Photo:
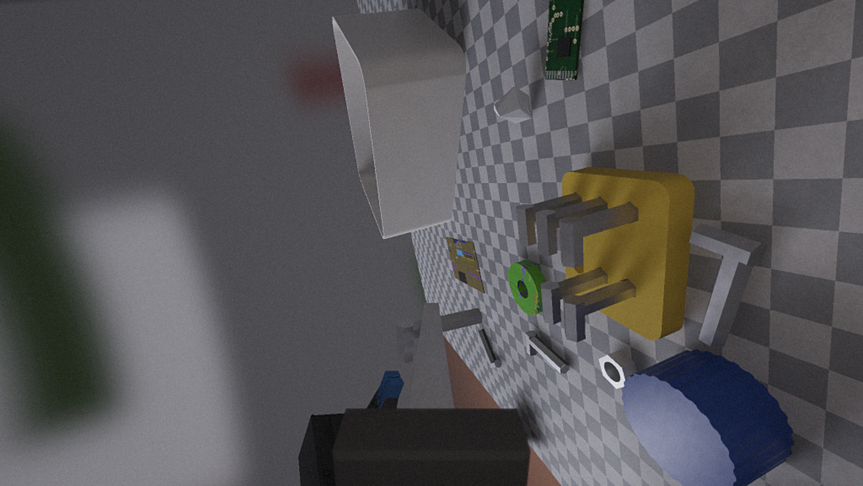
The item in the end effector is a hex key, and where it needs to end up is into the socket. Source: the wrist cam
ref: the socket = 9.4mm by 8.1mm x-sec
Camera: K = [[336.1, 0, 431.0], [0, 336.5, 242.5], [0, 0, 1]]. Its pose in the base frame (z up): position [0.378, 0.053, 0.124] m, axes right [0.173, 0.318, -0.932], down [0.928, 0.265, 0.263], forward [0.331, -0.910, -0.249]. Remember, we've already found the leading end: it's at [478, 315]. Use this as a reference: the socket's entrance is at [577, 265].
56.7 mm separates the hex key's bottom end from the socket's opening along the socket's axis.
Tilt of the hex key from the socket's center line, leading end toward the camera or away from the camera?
Away
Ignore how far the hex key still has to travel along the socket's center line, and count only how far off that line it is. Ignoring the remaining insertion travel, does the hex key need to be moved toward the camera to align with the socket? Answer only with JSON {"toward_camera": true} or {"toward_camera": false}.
{"toward_camera": true}
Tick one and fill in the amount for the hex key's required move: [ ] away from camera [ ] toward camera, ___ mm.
Toward camera, 11 mm
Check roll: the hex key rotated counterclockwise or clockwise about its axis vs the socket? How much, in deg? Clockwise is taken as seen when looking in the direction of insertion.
0.0°
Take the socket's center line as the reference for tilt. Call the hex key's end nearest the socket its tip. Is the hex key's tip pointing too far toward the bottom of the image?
Yes
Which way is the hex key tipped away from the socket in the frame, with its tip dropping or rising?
dropping
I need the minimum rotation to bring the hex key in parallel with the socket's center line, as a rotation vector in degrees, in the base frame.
[5, 11, 0]
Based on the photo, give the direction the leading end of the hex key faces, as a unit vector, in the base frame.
[0.19, -0.09, -0.98]
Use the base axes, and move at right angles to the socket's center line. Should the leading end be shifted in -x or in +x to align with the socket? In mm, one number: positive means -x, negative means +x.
12
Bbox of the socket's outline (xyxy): [572, 257, 583, 273]
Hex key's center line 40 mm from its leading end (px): [403, 332]
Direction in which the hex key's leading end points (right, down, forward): [0.92, -0.11, 0.39]
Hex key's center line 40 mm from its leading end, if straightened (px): [403, 342]
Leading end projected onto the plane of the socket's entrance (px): [572, 282]
